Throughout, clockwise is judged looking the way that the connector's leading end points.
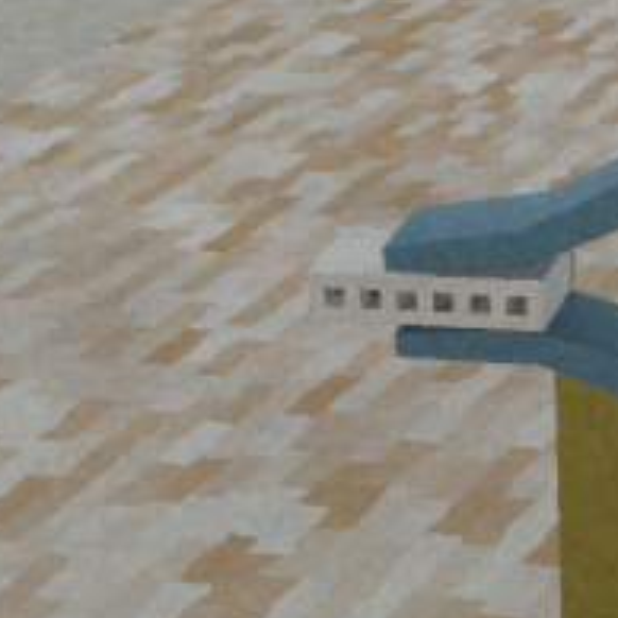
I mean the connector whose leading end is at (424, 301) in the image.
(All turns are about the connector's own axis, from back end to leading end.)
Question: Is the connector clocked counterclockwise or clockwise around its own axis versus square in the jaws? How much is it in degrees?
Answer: Counterclockwise, 4°
